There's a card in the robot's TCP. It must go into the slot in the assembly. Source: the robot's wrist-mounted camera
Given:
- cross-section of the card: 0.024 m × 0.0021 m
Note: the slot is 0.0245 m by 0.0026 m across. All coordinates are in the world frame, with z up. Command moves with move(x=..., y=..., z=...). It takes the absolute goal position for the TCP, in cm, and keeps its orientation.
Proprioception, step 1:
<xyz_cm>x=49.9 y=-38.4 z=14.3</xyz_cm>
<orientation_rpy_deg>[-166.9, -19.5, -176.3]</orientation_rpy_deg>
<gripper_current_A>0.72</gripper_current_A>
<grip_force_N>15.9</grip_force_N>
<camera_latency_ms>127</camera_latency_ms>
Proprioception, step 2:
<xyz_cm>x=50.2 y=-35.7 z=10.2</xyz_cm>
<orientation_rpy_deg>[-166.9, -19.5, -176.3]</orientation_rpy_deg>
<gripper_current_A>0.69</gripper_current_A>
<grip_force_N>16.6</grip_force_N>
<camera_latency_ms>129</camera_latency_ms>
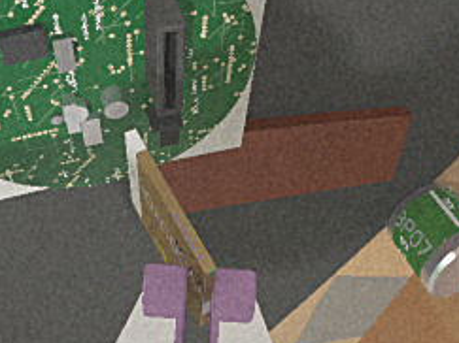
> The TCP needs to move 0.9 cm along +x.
move(x=51.1, y=-35.7, z=10.2)
